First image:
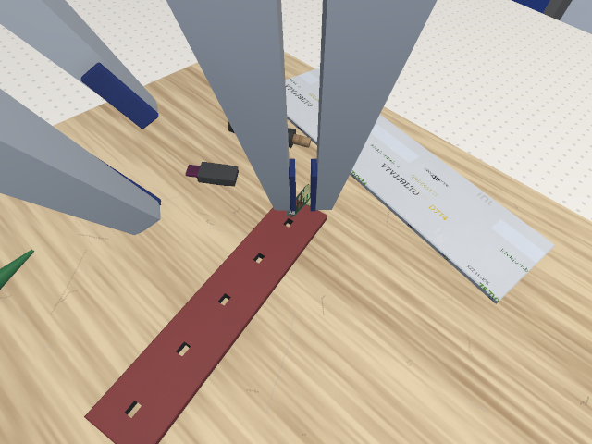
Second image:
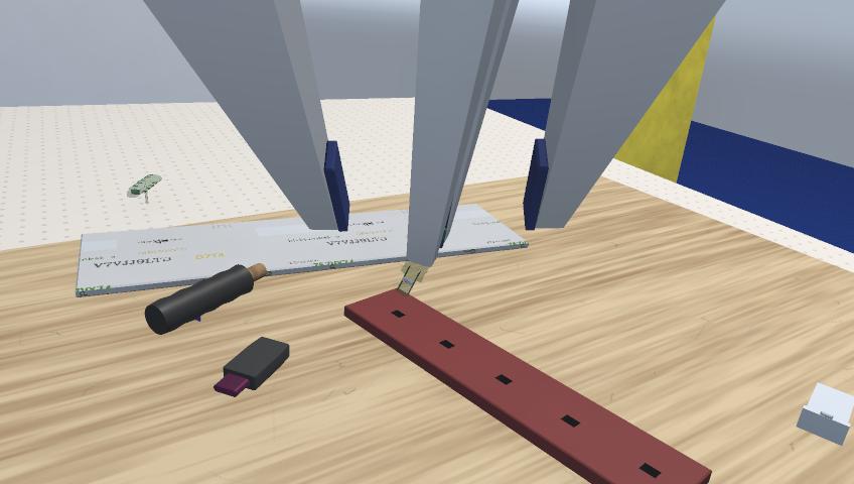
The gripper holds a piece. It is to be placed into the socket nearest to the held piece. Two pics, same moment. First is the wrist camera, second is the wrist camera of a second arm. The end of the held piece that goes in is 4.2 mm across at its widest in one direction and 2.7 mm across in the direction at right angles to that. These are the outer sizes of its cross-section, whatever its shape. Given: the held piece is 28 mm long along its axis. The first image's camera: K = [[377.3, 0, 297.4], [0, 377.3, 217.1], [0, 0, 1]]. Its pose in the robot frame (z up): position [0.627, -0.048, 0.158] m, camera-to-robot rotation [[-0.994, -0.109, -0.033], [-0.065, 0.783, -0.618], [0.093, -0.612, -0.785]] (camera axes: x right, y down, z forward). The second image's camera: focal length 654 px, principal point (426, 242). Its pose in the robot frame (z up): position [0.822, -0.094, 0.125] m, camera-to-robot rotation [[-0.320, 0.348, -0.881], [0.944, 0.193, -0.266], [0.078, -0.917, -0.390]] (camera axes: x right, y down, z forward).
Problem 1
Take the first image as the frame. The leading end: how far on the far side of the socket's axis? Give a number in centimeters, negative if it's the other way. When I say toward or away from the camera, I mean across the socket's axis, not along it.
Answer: -0.10
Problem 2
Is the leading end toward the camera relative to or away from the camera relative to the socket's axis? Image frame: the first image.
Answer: Toward
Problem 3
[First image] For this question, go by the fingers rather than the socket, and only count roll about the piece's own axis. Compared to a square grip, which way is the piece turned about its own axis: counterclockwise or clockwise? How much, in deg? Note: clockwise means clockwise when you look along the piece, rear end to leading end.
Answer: Can't tell exactly from this view: somewhere between 19.0 degrees clockwise and 9.0 degrees counterclockwise. I'd look again from closer, or from another side.
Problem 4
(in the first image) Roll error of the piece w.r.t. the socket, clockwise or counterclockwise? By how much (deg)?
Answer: Hard to tell from this view: somewhere between 20.0 degrees counterclockwise and 48.0 degrees counterclockwise. I'd look again from closer, or from another side.
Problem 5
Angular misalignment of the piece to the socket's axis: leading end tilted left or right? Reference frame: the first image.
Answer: Left
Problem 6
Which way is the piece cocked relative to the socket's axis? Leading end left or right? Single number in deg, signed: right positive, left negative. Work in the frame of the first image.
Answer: -13.4
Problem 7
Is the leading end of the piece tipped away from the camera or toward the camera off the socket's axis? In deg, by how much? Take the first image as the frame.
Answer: Away, 18.9 degrees
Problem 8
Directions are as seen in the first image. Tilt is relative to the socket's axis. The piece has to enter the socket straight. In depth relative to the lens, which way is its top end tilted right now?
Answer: Toward the lens
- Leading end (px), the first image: (289, 213)
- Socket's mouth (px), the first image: (288, 222)
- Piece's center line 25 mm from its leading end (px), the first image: (305, 195)
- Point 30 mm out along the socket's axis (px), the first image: (293, 181)
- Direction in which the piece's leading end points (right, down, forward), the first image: [-0.29, 0.29, 0.91]
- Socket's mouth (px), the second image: (398, 313)
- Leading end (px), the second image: (401, 293)
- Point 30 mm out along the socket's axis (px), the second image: (403, 237)
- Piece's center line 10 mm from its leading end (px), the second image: (414, 269)
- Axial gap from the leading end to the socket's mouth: 0.85 cm
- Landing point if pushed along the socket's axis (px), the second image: (400, 314)
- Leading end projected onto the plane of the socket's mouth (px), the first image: (287, 224)
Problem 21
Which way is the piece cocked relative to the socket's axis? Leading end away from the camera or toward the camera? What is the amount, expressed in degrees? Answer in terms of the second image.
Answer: Toward, 6.8 degrees
